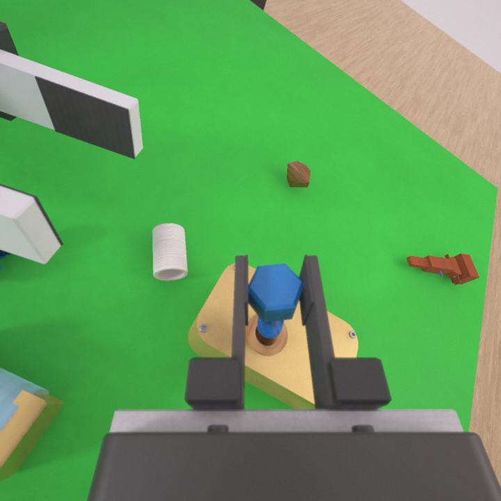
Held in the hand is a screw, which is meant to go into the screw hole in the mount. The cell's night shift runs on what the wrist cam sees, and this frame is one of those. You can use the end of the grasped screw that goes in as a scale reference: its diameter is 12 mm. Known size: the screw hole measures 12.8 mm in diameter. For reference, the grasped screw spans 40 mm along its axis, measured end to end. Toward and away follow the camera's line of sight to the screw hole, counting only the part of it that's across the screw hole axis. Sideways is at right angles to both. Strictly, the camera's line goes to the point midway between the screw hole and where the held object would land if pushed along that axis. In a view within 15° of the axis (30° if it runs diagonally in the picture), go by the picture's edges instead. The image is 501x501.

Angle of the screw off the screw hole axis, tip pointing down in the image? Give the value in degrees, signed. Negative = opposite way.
16
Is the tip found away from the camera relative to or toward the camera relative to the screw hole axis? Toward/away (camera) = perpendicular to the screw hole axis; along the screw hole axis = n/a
toward
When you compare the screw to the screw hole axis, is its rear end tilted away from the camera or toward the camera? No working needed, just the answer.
toward
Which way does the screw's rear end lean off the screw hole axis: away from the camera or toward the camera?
toward
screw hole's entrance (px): (268, 332)
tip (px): (269, 326)
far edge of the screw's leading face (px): (279, 320)
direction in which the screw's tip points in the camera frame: [0.00, 0.60, 0.80]
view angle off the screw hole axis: 25 deg
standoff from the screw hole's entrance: 13 mm
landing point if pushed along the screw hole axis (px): (260, 332)
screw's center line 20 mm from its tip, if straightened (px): (287, 315)
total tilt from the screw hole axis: 20 deg
